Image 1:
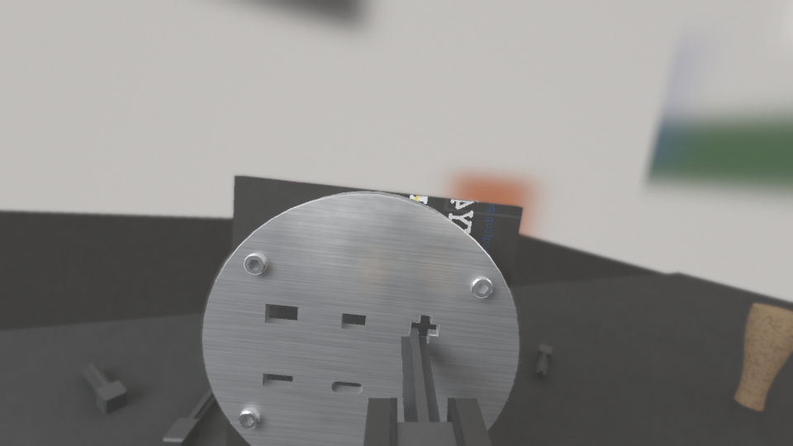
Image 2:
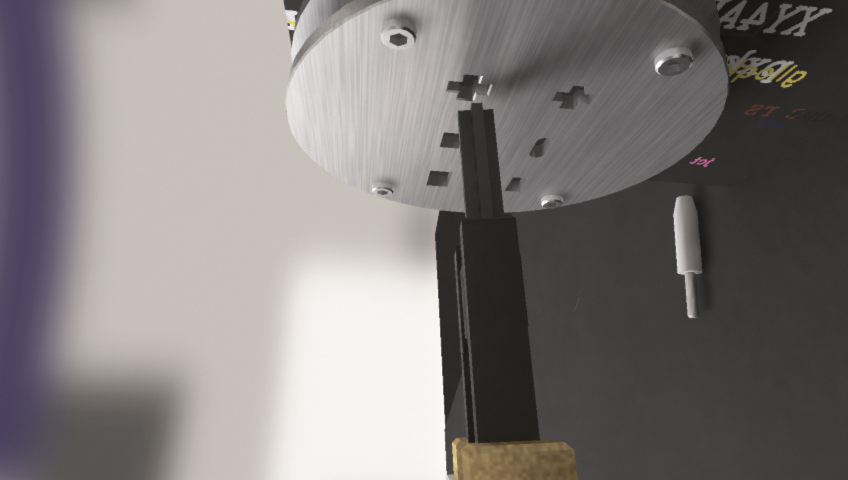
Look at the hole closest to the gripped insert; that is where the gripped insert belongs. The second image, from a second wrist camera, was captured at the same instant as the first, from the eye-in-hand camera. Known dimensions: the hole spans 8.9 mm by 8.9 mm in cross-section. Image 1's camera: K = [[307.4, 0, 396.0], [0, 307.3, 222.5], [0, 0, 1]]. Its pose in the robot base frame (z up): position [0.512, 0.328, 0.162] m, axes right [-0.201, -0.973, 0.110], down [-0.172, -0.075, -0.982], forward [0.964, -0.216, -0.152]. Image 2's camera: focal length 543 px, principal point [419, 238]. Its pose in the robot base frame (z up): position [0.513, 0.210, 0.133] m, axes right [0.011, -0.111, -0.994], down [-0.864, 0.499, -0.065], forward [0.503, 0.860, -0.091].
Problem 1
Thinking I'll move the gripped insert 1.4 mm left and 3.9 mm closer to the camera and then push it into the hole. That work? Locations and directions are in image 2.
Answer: Not yet. Swing the gripped insert's tail end 4.4° left, pivoting on its tip. Twist it 6.3° clockwise, as seen from its tail end. Then make that move, and push it straight in.
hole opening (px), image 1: [424, 329]
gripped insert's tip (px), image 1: [413, 340]
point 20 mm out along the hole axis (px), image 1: [432, 366]
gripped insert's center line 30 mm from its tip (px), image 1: [421, 421]
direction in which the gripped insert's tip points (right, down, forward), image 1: [-0.01, -0.23, 0.97]
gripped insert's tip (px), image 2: [475, 112]
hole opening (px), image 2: [468, 88]
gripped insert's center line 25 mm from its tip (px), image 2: [484, 216]
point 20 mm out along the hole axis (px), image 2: [468, 170]
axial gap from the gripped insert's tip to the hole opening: 3.7 mm
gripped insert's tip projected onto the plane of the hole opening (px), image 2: [475, 98]
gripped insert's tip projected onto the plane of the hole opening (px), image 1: [412, 334]
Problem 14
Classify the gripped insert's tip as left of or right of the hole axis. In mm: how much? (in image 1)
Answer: left, 4.0 mm
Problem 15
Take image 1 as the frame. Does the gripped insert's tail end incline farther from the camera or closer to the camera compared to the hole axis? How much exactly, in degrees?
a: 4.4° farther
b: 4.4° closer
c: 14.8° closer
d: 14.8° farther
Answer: a
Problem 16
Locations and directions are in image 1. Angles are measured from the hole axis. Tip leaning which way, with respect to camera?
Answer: Toward the camera.
